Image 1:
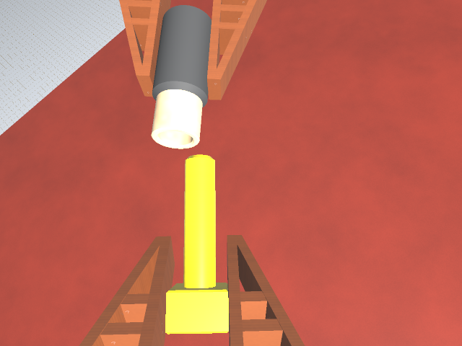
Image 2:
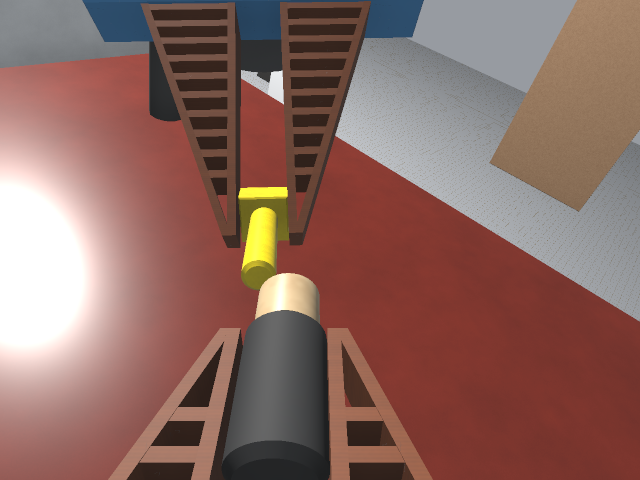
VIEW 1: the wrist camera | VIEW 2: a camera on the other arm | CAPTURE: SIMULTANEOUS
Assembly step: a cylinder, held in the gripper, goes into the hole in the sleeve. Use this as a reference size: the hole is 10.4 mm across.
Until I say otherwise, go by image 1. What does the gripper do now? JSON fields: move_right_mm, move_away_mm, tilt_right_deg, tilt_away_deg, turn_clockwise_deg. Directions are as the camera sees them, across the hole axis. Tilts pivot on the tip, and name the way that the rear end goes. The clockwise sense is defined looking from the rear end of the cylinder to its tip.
{"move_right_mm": -7.8, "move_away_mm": 2.1, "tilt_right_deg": -5, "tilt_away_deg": -7, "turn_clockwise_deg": 0}
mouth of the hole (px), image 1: (175, 139)
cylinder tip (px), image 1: (200, 157)
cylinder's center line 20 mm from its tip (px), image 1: (199, 225)
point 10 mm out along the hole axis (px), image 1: (172, 170)
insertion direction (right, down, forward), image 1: [0.05, -0.95, 0.32]
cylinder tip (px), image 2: (258, 277)
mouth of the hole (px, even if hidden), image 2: (289, 296)
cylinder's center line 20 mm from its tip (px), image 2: (261, 242)
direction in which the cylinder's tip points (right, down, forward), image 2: [0.06, 0.45, -0.89]
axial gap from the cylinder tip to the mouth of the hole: 6 mm
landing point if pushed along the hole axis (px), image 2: (255, 292)
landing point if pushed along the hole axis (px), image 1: (201, 139)
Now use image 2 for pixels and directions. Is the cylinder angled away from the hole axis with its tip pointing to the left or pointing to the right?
right
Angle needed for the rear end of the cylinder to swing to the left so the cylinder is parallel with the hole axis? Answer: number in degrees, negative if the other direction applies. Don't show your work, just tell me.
-2
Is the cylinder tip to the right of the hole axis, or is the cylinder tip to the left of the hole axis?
left
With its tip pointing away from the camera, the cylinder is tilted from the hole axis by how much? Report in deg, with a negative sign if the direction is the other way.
-8
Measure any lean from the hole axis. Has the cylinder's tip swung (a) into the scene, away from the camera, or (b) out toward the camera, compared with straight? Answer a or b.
b
